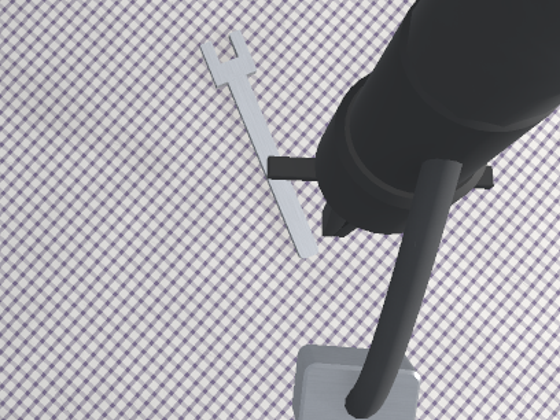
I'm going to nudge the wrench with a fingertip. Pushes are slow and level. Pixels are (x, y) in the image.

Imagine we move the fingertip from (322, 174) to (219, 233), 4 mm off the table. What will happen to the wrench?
It slides, and turns clockwise by about 35° (seen from above).
